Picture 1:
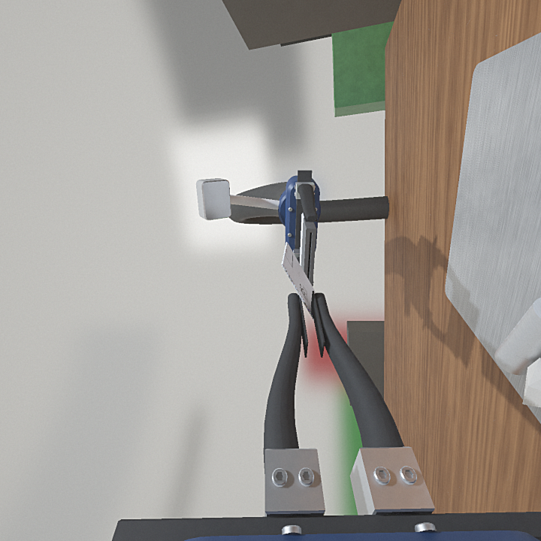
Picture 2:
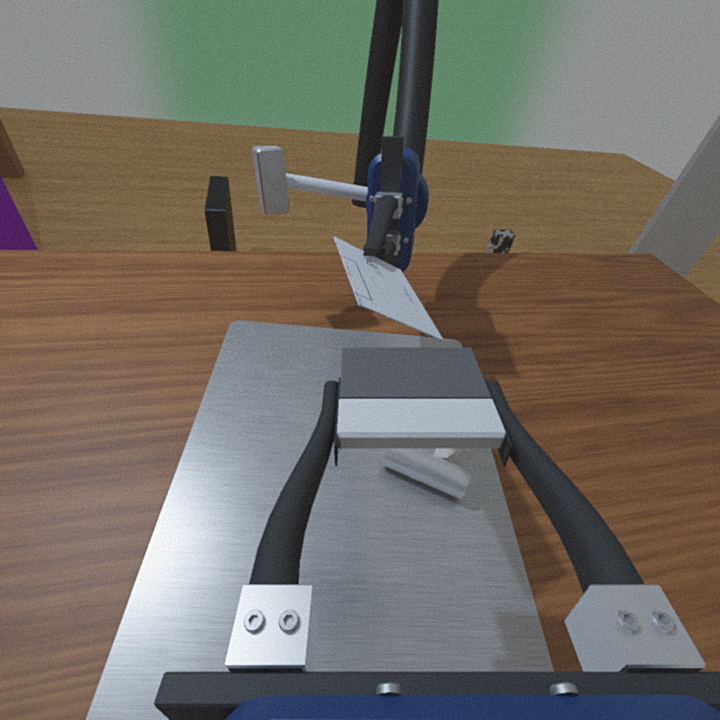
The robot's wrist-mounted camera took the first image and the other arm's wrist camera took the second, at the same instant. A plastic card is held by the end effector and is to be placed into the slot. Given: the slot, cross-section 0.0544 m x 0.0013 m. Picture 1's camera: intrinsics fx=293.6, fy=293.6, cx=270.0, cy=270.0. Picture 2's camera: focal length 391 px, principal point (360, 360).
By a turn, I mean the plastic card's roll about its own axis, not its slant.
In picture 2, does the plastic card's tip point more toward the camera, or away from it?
toward
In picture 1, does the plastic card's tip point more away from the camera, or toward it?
away
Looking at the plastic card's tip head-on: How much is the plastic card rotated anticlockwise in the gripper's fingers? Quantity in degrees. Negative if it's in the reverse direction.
-30
